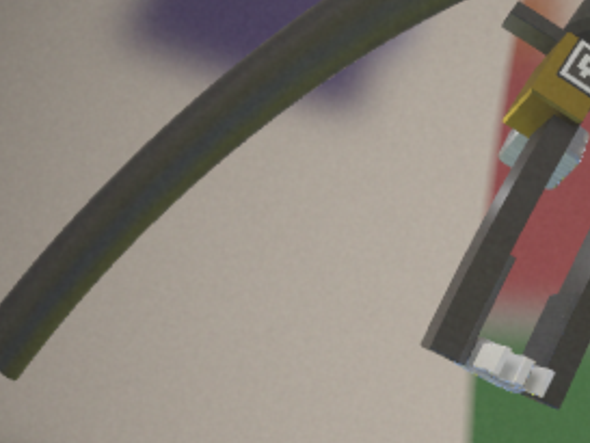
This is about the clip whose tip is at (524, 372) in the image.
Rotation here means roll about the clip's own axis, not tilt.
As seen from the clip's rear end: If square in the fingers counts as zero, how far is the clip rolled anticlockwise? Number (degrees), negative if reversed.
1.5
